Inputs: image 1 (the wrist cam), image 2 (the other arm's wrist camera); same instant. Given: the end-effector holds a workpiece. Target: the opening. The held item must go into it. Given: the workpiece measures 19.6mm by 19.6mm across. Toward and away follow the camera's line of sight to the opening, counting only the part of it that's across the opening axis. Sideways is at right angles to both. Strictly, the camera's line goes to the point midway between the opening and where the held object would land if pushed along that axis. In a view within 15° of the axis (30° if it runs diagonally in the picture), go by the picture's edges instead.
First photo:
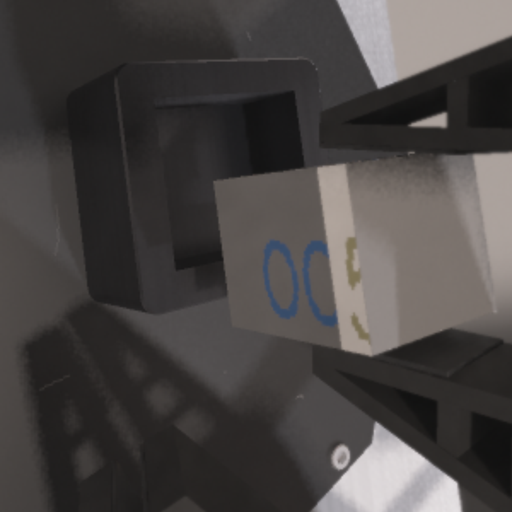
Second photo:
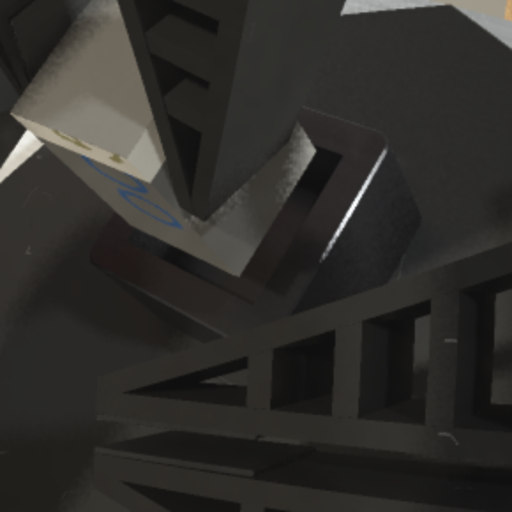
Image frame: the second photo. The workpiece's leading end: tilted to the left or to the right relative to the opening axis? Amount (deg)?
0.0°
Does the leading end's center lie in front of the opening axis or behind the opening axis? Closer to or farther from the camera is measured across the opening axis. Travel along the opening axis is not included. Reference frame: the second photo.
In front
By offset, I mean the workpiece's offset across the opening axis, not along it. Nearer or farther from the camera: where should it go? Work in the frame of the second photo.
farther
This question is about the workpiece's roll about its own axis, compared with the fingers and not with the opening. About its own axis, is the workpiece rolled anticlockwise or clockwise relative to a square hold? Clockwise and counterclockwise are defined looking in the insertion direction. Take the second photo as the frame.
Anticlockwise
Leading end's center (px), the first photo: x=282, y=240
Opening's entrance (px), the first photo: x=239, y=173
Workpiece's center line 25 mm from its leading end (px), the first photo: x=402, y=242
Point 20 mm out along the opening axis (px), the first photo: x=308, y=164
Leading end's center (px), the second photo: x=220, y=189
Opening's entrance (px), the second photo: x=231, y=199
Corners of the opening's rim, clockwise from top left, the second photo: x=211, y=109, x=343, y=155, x=252, y=305, x=125, y=241
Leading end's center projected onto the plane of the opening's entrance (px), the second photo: x=267, y=246
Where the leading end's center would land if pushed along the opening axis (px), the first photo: x=223, y=239
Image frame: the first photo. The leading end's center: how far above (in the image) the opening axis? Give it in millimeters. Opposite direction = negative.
-11
